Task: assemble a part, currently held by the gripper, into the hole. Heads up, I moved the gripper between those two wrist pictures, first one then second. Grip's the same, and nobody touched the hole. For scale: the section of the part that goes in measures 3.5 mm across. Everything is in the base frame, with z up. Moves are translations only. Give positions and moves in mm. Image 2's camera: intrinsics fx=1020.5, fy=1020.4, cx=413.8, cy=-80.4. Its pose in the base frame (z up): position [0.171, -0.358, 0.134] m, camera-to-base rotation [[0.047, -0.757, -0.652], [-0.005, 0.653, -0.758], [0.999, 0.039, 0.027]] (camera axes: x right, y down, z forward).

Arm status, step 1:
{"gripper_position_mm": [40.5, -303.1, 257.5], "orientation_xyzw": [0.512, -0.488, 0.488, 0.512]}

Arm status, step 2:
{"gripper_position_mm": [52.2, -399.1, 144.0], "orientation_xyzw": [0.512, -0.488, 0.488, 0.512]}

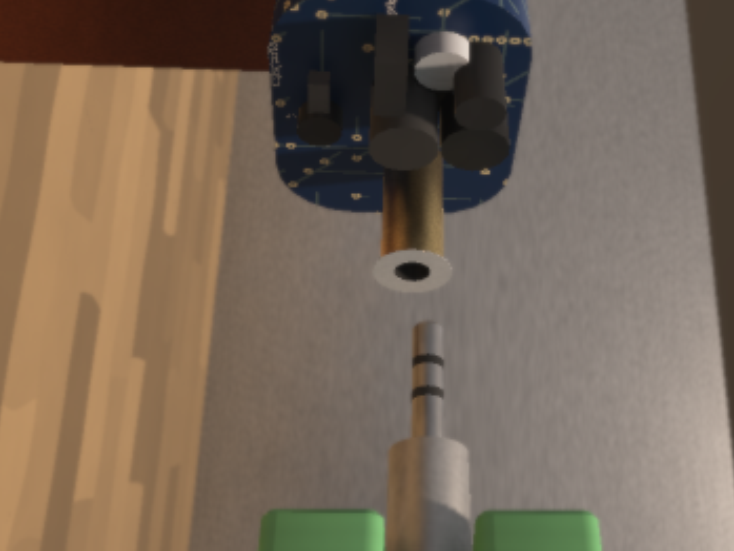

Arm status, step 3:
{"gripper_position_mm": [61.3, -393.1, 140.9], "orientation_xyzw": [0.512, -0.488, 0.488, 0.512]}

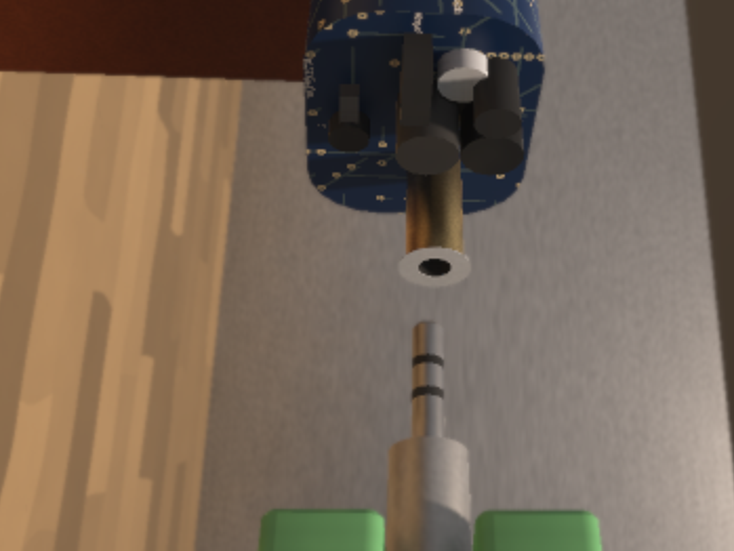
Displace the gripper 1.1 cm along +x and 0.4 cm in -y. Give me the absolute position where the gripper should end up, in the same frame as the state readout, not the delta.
[72.3, -397.1, 140.9]
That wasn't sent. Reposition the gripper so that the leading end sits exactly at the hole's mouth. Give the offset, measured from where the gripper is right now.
[0.0, -7.4, 0.9]
